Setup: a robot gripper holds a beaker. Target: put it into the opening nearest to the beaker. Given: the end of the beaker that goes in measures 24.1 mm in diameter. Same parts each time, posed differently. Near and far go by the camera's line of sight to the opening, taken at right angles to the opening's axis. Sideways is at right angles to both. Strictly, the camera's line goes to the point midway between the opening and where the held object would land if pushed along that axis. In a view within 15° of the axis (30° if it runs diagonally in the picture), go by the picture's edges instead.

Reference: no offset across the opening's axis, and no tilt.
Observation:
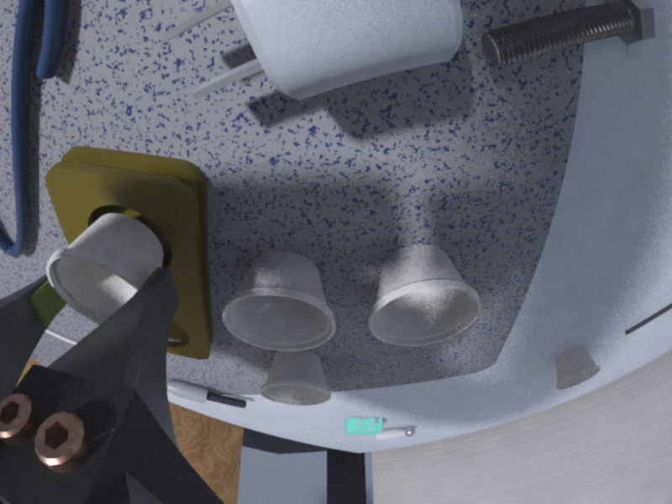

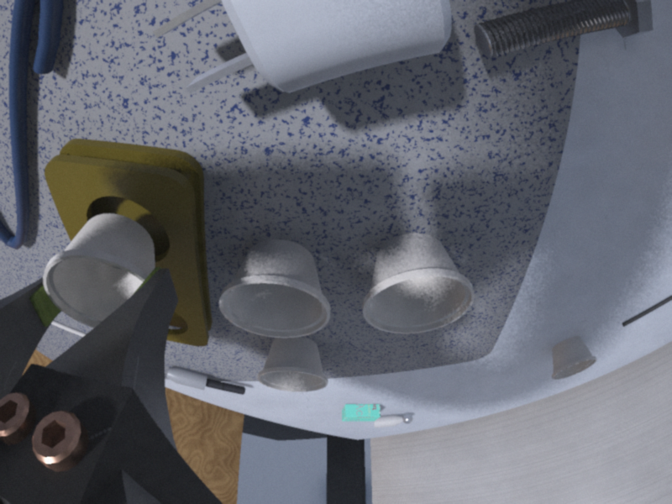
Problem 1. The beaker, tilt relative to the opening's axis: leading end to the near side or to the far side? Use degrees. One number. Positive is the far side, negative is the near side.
+9
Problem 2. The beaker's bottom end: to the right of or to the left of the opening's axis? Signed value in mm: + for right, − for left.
-1.0
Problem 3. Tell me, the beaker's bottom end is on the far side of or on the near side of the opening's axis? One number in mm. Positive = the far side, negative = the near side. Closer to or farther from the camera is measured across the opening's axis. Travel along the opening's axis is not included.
+2.1
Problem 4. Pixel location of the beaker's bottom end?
[117, 243]

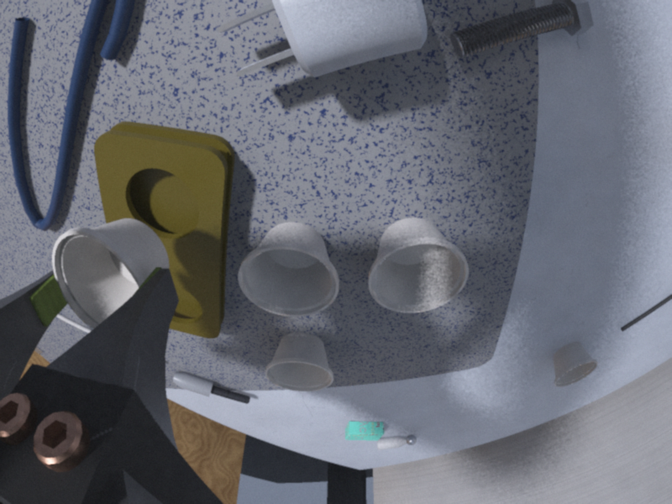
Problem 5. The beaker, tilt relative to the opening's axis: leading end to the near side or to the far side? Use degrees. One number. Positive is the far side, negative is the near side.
+7
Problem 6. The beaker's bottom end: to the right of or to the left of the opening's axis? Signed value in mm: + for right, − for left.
+2.5
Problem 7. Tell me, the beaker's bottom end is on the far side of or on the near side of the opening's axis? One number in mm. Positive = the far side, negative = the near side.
+1.8
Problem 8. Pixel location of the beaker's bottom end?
[136, 254]

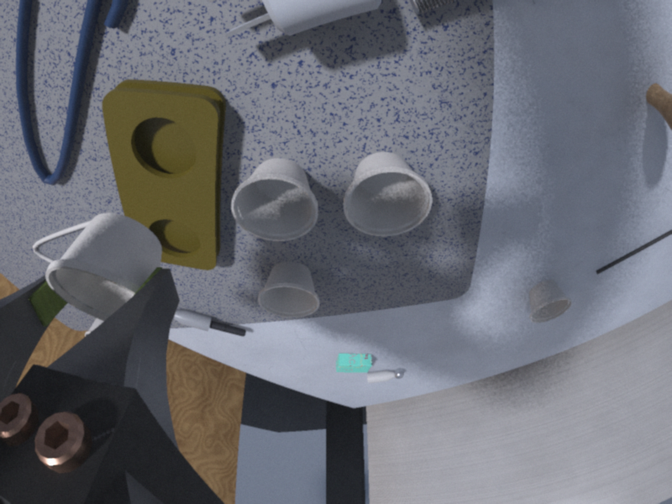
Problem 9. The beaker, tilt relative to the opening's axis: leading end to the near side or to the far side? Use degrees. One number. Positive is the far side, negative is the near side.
-4
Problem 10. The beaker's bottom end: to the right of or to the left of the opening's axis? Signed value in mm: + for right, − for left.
+4.7
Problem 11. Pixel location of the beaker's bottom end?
[125, 239]

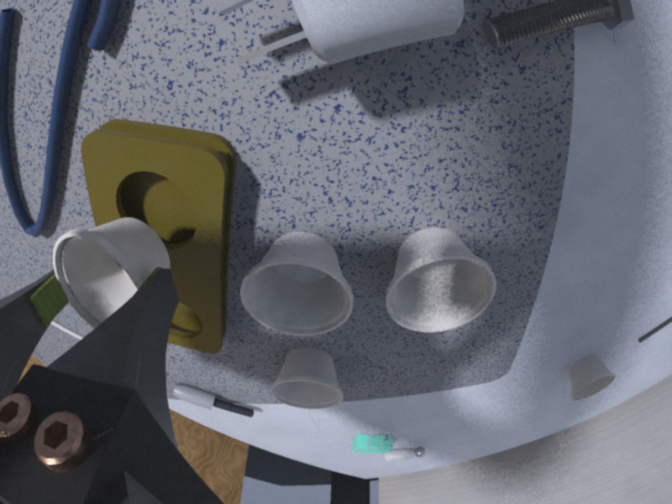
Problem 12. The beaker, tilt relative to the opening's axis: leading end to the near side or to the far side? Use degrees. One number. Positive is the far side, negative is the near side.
+4
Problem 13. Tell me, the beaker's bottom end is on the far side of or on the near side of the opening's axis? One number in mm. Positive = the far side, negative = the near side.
+7.1
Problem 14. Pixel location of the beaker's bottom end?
[138, 253]

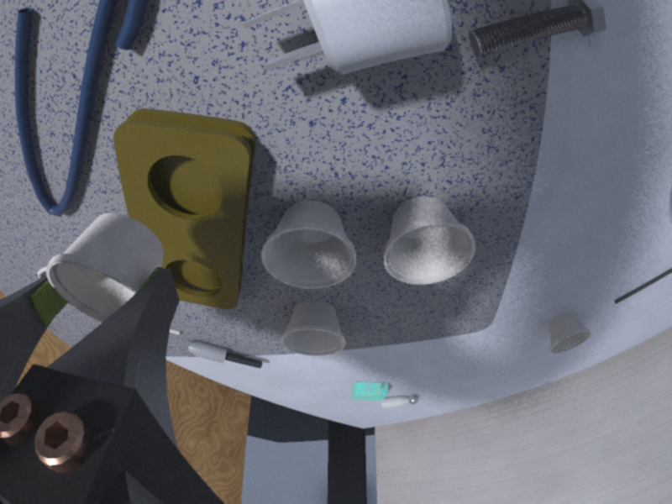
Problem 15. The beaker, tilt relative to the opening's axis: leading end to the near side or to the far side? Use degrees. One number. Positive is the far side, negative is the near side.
-2
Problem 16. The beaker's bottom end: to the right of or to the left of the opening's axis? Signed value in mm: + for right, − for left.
-8.6
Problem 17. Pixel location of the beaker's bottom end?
[127, 241]

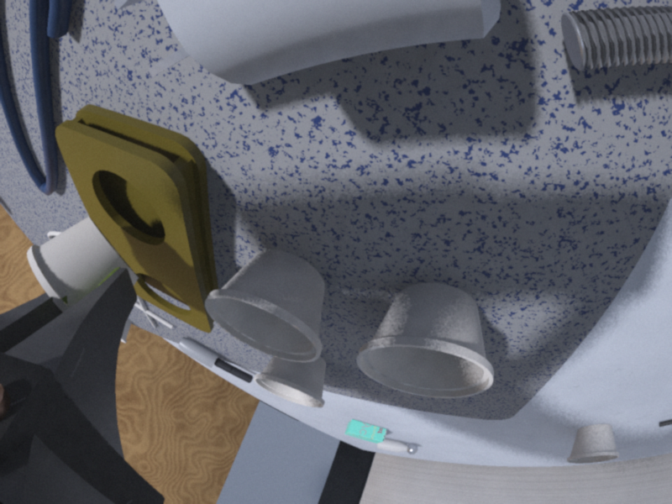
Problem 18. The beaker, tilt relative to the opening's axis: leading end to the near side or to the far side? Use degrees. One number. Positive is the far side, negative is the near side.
-18
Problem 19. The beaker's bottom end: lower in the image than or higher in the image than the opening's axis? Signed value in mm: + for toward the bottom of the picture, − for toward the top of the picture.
+4.2
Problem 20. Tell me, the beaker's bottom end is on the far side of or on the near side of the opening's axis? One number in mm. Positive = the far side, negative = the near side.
+5.9
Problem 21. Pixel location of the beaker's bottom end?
[113, 247]

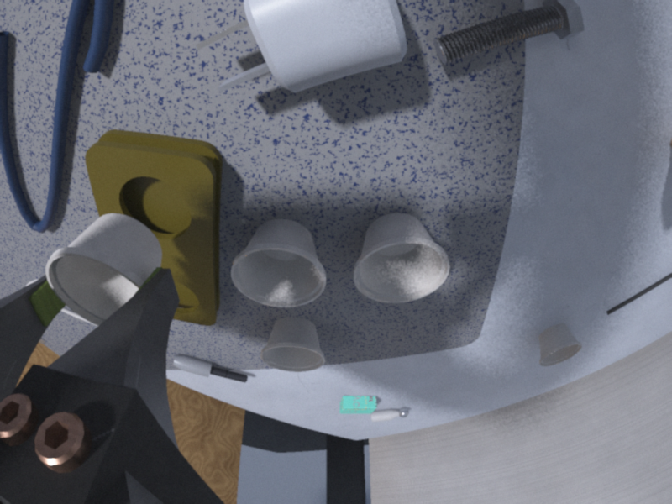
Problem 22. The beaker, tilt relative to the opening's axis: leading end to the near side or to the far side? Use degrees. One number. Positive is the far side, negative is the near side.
+2
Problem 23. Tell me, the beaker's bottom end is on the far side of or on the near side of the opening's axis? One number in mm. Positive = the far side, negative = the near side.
-6.3
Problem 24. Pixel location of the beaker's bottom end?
[126, 244]
